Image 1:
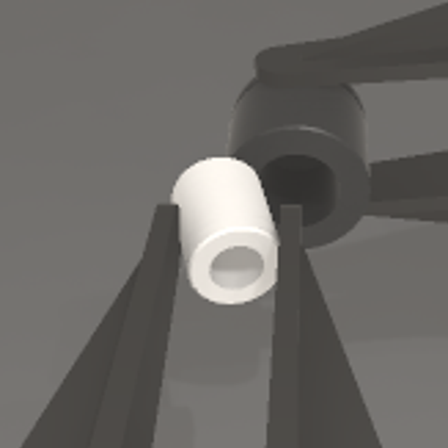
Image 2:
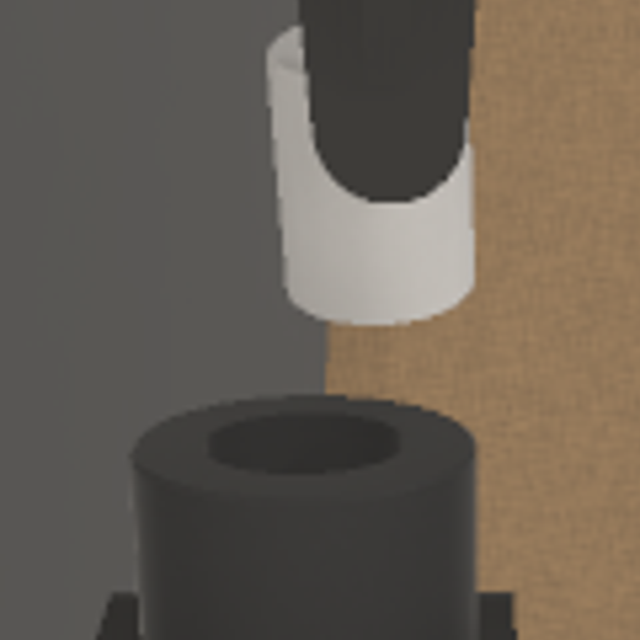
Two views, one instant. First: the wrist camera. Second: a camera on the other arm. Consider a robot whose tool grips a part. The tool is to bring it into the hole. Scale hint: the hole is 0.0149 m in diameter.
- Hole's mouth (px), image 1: (296, 191)
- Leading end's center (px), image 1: (216, 195)
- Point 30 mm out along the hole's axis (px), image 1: (292, 305)
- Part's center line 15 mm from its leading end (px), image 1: (232, 252)
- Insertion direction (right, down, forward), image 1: [0.01, -0.57, 0.82]
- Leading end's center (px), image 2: (380, 280)
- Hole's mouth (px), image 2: (304, 442)
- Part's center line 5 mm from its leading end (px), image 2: (377, 220)
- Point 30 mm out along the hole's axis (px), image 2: (290, 18)
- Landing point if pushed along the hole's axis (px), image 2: (382, 393)
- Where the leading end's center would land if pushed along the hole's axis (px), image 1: (221, 165)

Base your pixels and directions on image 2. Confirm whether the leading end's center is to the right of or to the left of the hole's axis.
Right

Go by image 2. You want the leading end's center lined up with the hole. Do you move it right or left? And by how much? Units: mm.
Left, 6 mm

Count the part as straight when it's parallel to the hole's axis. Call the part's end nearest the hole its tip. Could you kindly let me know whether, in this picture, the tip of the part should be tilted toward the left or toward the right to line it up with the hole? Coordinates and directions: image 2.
The tip should be tilted toward the left.

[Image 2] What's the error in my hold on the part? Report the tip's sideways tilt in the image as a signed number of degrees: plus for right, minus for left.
3°

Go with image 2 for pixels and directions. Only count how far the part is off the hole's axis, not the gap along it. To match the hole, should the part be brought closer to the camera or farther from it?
Closer

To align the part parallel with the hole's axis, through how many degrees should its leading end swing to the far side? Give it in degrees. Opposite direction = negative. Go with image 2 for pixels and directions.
-13
